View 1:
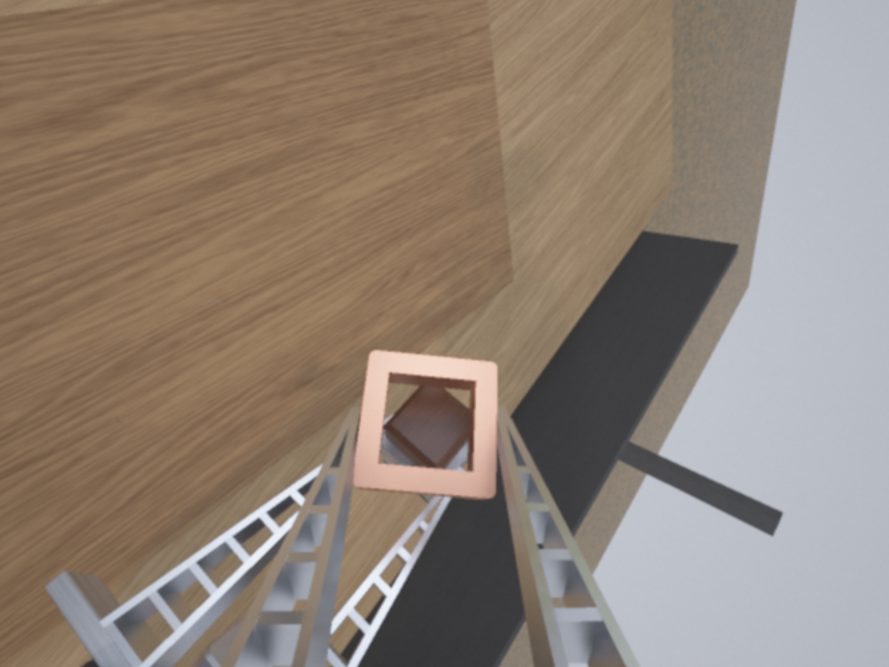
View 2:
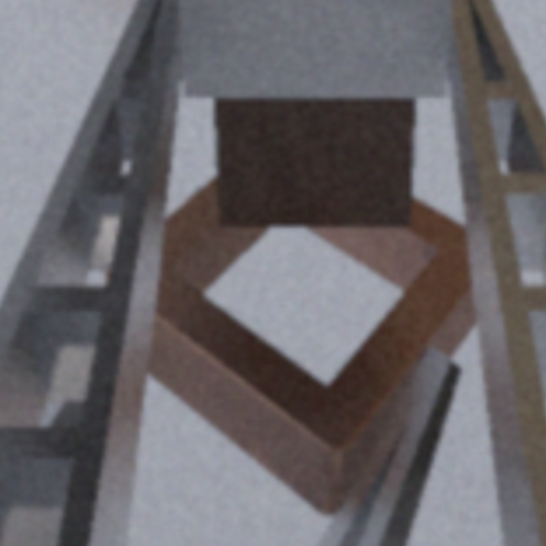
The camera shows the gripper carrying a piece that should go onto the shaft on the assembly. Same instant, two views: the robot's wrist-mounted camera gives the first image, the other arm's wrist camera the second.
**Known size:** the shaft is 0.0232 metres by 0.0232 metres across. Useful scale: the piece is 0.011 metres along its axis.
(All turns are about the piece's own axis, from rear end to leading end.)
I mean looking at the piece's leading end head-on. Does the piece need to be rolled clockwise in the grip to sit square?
Yes
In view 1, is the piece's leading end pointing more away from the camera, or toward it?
Away
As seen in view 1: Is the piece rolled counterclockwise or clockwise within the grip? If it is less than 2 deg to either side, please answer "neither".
Clockwise
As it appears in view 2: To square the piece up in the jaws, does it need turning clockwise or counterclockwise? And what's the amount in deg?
Clockwise, 5 deg
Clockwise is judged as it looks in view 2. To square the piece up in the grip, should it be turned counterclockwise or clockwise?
Clockwise
